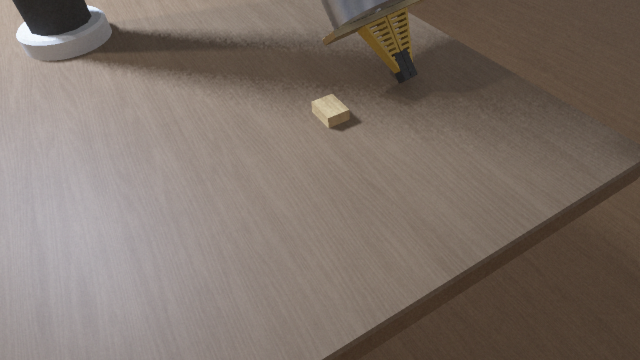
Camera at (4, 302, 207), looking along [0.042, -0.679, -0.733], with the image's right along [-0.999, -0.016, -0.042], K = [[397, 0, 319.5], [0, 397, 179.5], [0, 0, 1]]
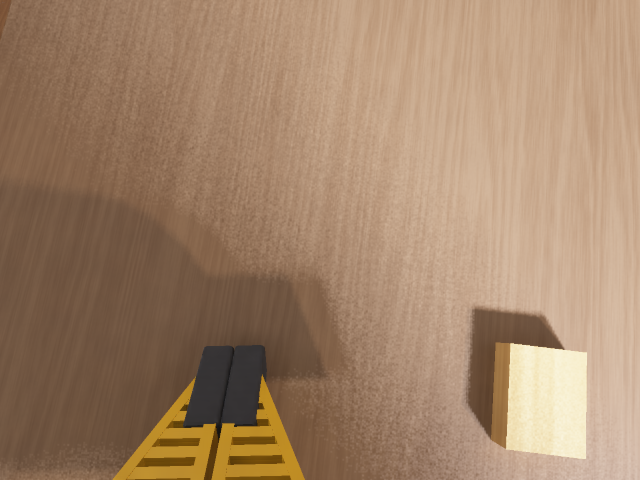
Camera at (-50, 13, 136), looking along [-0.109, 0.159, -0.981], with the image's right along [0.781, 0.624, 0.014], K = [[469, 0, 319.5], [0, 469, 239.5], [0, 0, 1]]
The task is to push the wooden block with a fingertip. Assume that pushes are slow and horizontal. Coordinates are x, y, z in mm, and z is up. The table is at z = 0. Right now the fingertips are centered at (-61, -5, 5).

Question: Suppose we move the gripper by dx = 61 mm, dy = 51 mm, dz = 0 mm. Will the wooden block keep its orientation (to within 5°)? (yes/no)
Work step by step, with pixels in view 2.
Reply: The push goes from (236, 358) to (529, 352).
In view 2, it goes mostly right.
The center of mass is at (537, 397).
The push's line passes above the center of mass.
Pushing right, above the center of mass, turns it clockwise.
Answer: no
